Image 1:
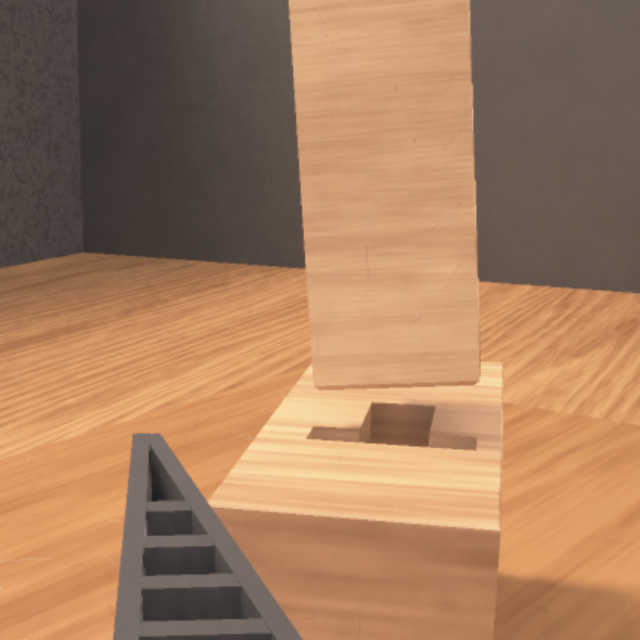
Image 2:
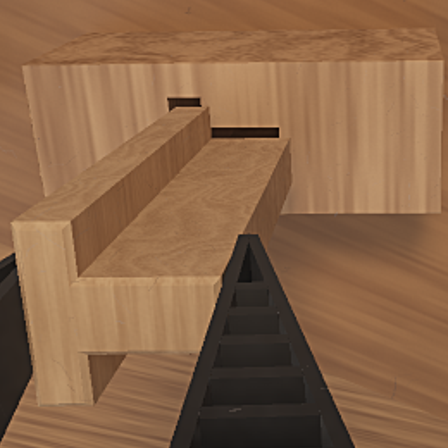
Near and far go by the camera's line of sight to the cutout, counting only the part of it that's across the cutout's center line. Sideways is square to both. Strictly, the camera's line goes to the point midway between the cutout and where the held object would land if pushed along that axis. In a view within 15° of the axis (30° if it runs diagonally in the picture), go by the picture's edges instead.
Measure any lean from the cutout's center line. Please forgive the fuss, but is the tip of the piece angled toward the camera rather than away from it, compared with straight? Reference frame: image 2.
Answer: No
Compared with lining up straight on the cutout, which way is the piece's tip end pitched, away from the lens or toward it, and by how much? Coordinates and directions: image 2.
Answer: Away from the lens, 5°
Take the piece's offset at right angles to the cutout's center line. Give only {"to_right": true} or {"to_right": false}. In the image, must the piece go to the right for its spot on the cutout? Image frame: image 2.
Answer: {"to_right": false}
